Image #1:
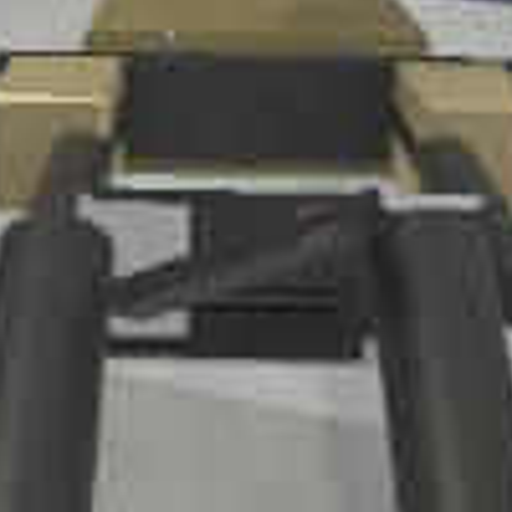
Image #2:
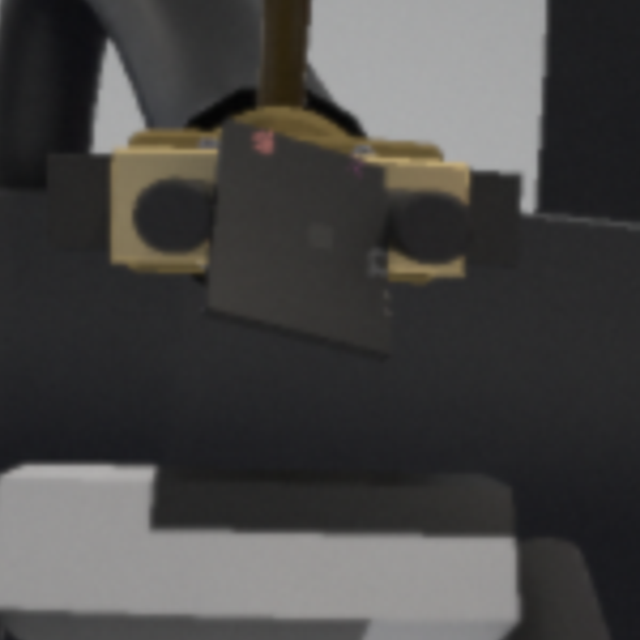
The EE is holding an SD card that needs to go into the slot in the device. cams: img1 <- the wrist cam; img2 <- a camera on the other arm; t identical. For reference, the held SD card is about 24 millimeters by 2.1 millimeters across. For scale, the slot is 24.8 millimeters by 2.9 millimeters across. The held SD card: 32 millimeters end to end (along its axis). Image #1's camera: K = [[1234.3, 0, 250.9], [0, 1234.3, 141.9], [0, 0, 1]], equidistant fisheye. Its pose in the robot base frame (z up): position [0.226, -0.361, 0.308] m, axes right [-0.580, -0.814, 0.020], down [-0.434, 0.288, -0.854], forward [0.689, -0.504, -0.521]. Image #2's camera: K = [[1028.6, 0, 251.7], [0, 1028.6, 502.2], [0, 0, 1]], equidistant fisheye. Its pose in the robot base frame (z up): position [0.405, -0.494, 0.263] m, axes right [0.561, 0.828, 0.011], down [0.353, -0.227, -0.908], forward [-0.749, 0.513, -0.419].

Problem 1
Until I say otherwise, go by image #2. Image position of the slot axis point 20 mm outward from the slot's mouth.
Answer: [294, 351]

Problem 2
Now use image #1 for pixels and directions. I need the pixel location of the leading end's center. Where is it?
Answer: [247, 274]

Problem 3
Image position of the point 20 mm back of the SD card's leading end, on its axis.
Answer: [242, 260]

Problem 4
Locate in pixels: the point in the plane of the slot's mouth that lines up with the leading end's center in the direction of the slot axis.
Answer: [246, 300]

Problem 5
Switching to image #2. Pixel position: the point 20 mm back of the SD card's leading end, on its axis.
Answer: [302, 210]

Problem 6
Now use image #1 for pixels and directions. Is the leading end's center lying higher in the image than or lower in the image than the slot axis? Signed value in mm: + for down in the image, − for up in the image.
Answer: -0.1

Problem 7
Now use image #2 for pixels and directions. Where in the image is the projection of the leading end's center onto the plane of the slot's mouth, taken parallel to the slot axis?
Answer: [294, 508]

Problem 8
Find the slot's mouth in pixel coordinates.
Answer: [292, 508]

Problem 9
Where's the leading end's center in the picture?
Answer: [297, 336]

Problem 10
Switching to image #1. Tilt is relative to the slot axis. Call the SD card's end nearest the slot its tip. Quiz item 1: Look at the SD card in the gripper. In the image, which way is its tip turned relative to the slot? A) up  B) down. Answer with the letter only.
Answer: A

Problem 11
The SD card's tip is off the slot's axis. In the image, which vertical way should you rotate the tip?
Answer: Down

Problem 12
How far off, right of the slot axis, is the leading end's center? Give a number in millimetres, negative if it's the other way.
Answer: -0.3

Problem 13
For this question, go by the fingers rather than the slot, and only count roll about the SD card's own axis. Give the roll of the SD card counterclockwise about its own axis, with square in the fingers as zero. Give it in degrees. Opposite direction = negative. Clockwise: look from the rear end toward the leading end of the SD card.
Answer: 19

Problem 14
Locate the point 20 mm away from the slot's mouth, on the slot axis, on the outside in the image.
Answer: [250, 278]

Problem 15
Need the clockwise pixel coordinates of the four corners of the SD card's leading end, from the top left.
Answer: [136, 303], [351, 226], [358, 245], [143, 322]

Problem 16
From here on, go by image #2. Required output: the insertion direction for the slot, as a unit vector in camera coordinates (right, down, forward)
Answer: [-0.03, 0.94, -0.33]

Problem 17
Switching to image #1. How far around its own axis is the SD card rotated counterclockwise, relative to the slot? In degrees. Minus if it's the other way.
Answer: 21

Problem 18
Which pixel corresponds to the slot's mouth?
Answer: [249, 301]
